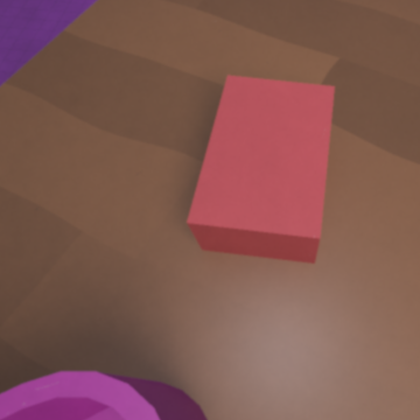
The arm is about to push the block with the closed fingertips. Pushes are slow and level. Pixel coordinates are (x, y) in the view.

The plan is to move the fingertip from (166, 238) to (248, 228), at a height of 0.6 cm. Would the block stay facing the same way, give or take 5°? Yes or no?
No
